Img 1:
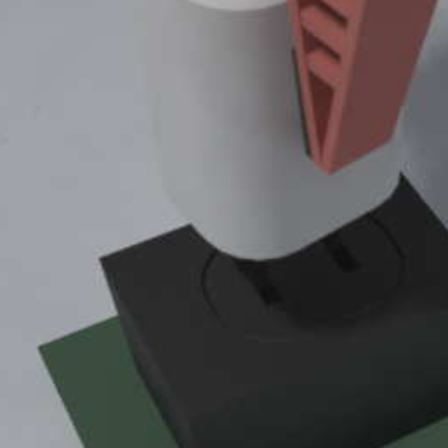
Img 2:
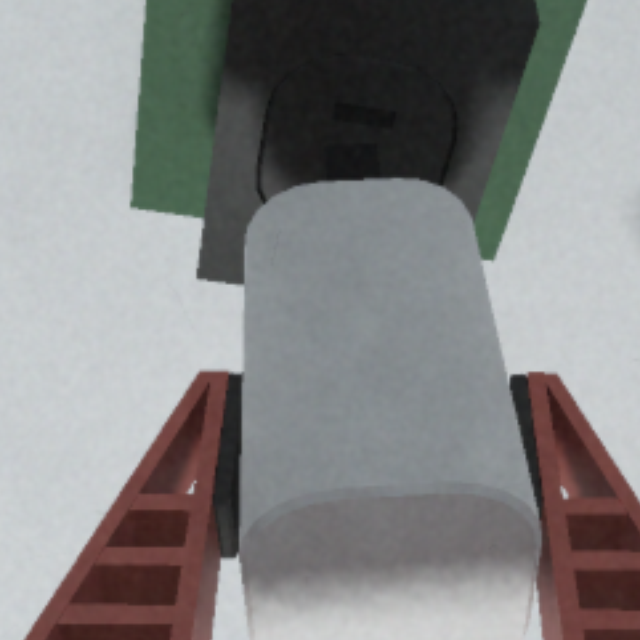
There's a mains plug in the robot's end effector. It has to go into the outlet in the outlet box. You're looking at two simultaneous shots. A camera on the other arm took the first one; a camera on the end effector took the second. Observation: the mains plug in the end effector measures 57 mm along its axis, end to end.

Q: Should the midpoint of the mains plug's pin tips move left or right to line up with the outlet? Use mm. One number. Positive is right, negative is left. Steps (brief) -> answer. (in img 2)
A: Tip at (351, 188), outlet at (354, 155)
Gap along the axis ≈ 4.0 mm
Pushed straight in, it lands at (351, 168)
Its miss has a component of 2.8 px left
Scale that way ≈ 7.92 px/mm
Offset = 2.8 / 7.92 = 0.4 mm
=> 0.4
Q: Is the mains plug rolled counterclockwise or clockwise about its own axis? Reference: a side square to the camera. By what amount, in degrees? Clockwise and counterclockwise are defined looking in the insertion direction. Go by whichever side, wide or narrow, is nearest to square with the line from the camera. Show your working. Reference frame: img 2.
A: Across its tip, its midline runs from (325, 189) to (376, 187)
Square to the camera, that would run from (325, 191) to (376, 186)
So it's rolled about 4° clockwise
=> clockwise, 4 degrees
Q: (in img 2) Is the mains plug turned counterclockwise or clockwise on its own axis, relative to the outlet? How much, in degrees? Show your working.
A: Across its tip, its midline runs from (325, 189) to (376, 187)
Matched to the outlet, that would run from (326, 186) to (375, 191)
So it's rolled about 11° counterclockwise
=> counterclockwise, 11 degrees
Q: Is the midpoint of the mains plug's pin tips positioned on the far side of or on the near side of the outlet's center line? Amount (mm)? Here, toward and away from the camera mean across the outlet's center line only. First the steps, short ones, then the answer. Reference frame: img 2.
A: Img 2: tip at (351, 188), outlet at (354, 155)
Img 1: tip at (287, 257), outlet at (303, 270)
Let g be the gap along the axis, d the offset away from img 2's camera, and s the offset to the right in img 2
s ≈ -0.3 mm
In img 2 it looks 4.1 mm out along the axis: 0.62 g + 0.79 d = 4.1
In img 1 it looks 2.2 mm out along the axis: 0.69 g - 0.34 d - 0.64 s = 2.2
Solving: g = 3.9 mm, d = 2.1 mm
=> far side, 2.1 mm
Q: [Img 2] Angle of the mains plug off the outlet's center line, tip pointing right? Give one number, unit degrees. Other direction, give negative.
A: -5
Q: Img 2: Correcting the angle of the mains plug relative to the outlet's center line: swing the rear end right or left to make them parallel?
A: left
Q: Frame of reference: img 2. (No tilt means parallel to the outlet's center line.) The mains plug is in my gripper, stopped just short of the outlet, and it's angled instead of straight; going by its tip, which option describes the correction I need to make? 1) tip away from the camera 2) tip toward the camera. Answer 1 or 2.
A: 2
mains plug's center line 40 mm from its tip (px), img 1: (273, 38)
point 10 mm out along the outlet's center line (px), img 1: (296, 222)
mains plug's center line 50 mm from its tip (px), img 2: (384, 532)
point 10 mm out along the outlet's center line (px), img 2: (353, 207)
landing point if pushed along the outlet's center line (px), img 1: (290, 275)
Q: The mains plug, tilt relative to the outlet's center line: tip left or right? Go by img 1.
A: left
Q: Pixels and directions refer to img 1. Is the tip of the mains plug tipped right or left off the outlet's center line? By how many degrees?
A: left, 4 degrees
